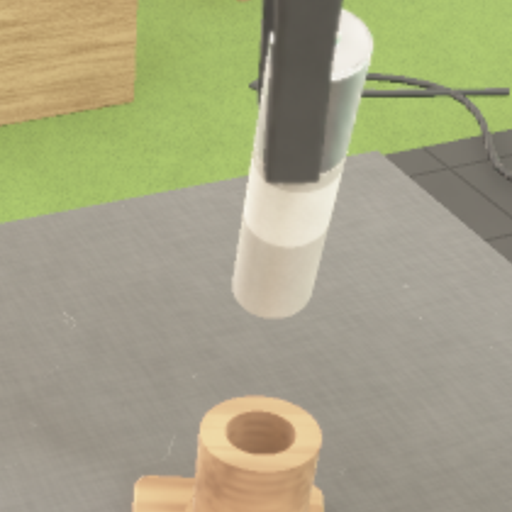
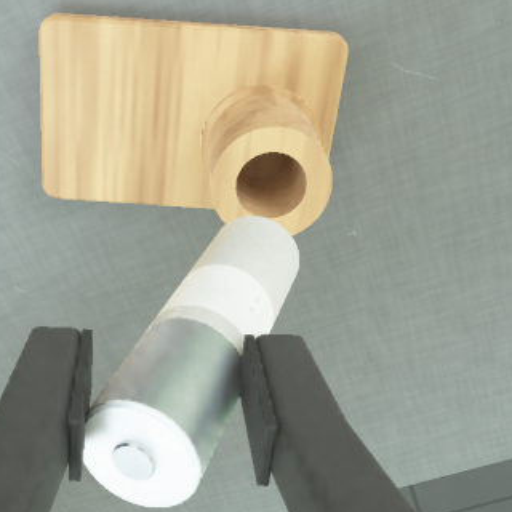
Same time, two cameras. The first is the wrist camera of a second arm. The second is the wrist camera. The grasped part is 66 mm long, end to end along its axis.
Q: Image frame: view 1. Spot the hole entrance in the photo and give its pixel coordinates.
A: (260, 432)

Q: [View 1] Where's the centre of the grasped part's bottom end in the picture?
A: (271, 287)

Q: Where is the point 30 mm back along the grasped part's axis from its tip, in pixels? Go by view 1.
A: (291, 188)

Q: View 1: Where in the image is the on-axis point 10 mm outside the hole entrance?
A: (265, 401)

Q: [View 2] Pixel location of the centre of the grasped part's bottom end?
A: (256, 255)

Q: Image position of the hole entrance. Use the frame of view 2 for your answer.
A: (271, 185)

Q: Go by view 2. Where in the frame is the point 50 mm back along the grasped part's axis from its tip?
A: (173, 394)

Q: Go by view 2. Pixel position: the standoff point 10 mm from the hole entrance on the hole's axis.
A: (275, 200)

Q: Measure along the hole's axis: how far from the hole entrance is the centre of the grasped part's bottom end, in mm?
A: 47.6 mm

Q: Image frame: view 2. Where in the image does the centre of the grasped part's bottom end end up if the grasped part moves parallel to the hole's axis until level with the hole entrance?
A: (240, 172)

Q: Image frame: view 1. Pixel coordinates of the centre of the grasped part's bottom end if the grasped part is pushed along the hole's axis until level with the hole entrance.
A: (249, 452)

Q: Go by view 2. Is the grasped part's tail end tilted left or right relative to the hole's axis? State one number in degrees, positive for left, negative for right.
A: 18

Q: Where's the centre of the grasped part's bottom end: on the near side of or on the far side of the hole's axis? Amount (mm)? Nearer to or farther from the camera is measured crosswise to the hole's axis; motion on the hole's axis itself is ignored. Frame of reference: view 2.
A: near side, 5.8 mm

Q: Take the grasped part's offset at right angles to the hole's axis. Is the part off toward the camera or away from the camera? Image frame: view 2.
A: toward the camera

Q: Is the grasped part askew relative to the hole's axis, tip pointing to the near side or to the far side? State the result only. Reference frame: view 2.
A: far side

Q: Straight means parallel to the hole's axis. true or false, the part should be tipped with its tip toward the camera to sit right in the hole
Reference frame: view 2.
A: true

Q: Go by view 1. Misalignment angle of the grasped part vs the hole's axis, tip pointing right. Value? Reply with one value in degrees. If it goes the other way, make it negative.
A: -3
